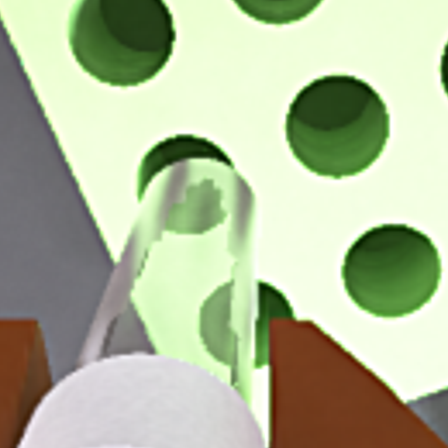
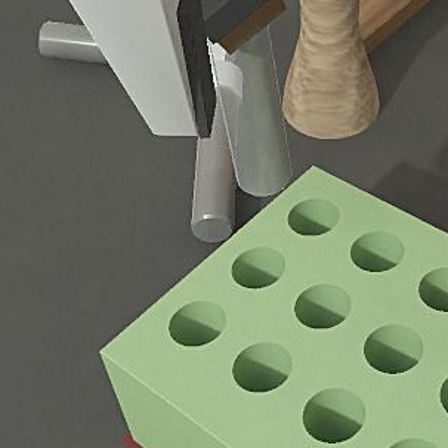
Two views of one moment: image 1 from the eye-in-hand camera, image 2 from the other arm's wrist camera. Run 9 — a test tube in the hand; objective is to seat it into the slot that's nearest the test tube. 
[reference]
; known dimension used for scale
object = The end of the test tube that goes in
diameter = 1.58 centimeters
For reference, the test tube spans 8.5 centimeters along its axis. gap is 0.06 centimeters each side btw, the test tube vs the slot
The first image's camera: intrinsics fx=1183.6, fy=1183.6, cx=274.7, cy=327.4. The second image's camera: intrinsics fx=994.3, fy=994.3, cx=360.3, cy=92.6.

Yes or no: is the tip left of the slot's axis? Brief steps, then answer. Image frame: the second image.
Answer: Tip at [265, 178], slot at [258, 267]
Gap along the axis ≈ 38.5 mm
Pushed straight in, it lands at [281, 268]
Its miss has a component of 22.8 px right
Scale that way ≈ 3.25 px/mm
Offset = 22.8 / 3.25 = 7.0 mm
Final answer: No
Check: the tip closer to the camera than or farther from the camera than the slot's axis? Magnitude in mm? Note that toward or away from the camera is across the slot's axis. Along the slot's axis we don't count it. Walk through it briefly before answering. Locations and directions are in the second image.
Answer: The second image: tip at [265, 178], slot at [258, 267]
The first image: tip at [200, 215], slot at [186, 185]
Let g be the gap along the axis, d the offset away from the second image's camera, and s the offset to the right in the second image
s ≈ 7.0 mm
In the second image it looks 24.1 mm out along the axis: 0.68 g + 0.74 d - 0.01 s = 24.1
In the first image it looks 2.8 mm across the axis (right is positive): -1.0 d + 0.02 s = 2.8
Solving: g = 38.4 mm, d = -2.7 mm
Final answer: Closer, 2.7 mm
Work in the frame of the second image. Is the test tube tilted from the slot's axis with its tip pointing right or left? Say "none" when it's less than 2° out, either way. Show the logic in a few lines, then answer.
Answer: Tip at [265, 178]
30 mm back along its center line: [250, 96]
If it were straight, that would be at [250, 96]
The difference has a component of 0.0 px right
At about 3.77 px/mm, that's 0.0 / 3.77 = 0.0 mm
Its back end leans asin(0.0 / 30) = 0° that way
Final answer: none
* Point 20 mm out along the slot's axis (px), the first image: [177, 219]
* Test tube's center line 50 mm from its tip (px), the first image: [169, 363]
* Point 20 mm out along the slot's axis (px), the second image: [249, 222]
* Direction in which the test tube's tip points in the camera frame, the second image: [0.07, 0.78, 0.62]
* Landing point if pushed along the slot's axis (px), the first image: [214, 150]
